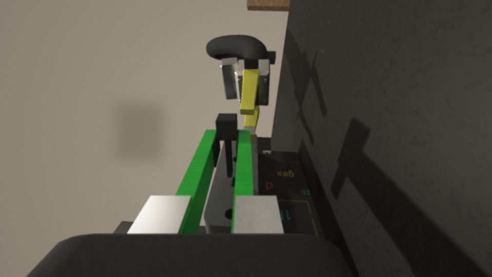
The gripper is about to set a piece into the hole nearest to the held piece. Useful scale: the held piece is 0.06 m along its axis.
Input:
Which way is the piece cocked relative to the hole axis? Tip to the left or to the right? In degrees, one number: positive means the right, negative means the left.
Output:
1
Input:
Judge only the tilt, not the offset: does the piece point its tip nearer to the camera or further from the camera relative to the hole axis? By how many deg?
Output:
5 deg nearer
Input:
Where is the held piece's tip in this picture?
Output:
x=230, y=173
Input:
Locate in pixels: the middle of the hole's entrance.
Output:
x=234, y=181
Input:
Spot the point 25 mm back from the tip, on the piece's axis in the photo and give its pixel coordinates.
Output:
x=228, y=152
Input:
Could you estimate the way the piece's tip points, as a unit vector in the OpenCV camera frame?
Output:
[0.00, 0.88, 0.48]
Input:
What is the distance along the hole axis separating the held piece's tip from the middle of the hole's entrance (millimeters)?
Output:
9.9
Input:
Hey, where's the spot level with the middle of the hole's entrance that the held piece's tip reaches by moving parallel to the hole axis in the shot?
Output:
x=230, y=180
